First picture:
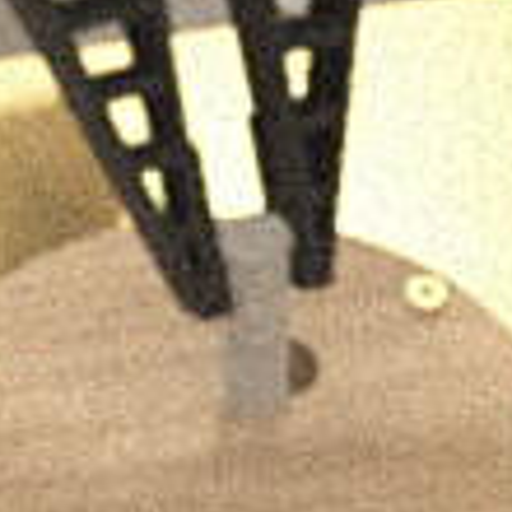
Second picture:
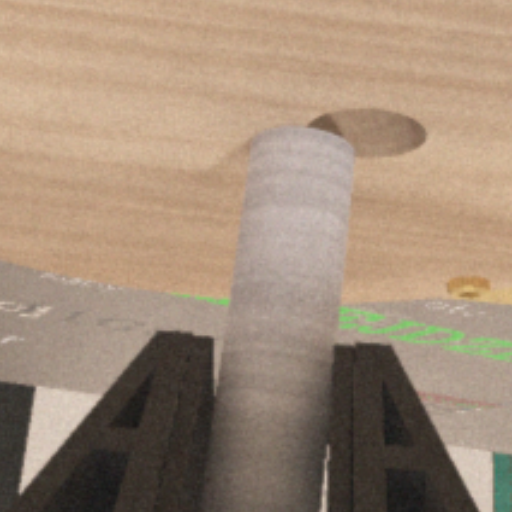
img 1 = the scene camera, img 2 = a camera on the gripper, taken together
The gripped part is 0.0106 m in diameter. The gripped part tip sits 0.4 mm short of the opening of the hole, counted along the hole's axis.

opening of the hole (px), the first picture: [283, 367]
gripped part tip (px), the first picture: [255, 392]
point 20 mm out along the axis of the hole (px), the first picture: [290, 284]
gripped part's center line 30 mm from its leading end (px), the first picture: [254, 266]
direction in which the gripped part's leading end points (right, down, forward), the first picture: [0.05, 0.51, 0.86]
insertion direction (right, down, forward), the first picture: [-0.01, 0.51, 0.86]
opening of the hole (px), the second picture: [366, 134]
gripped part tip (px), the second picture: [303, 149]
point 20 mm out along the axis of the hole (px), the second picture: [358, 337]
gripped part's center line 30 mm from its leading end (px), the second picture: [266, 455]
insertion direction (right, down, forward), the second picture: [0.07, -0.92, 0.38]
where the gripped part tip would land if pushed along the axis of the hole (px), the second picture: [303, 145]
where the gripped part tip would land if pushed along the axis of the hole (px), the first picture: [255, 394]
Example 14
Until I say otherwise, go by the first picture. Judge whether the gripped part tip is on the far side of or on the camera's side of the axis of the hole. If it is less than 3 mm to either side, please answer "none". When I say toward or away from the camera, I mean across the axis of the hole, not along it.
camera's side
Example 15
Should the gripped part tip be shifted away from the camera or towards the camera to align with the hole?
away
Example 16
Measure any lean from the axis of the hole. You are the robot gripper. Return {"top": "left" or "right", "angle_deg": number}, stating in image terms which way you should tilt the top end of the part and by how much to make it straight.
{"top": "right", "angle_deg": 3}
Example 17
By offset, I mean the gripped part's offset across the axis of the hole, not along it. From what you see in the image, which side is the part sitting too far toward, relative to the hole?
The left
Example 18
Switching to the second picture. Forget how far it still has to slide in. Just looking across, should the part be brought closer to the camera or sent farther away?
closer
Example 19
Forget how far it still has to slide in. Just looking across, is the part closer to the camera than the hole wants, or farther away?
farther away
